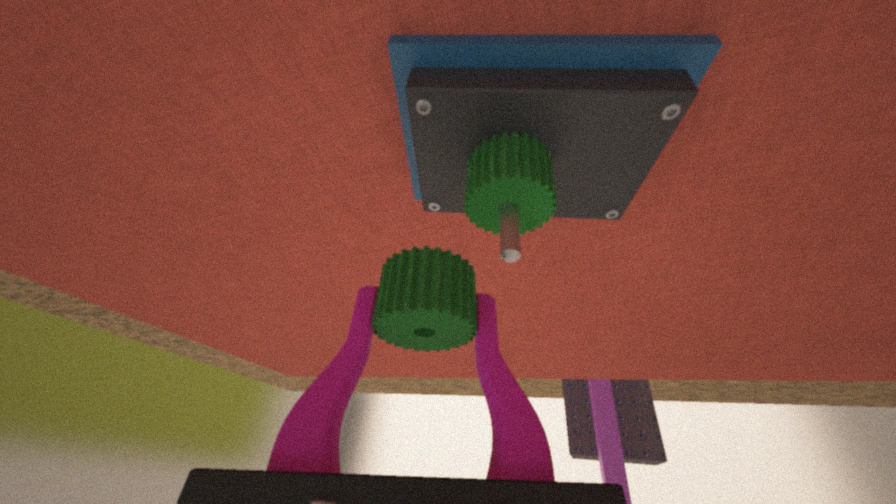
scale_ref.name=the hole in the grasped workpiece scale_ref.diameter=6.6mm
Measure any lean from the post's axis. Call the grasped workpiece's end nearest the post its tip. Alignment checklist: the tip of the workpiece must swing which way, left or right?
right
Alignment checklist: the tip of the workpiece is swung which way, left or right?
left
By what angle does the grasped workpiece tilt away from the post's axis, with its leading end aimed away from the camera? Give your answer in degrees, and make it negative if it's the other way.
4
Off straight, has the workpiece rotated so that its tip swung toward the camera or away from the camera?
Away from the camera
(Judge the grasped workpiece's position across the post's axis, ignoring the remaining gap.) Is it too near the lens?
No
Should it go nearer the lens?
Yes
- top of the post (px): (510, 259)
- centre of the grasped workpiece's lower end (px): (428, 274)
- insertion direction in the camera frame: [0.09, -0.83, 0.56]
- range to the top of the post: 10.1 cm
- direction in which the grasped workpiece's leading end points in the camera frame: [0.03, -0.79, 0.61]
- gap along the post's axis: 1.6 mm
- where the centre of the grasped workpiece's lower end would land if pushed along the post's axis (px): (429, 270)
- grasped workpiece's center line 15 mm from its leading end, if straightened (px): (422, 317)
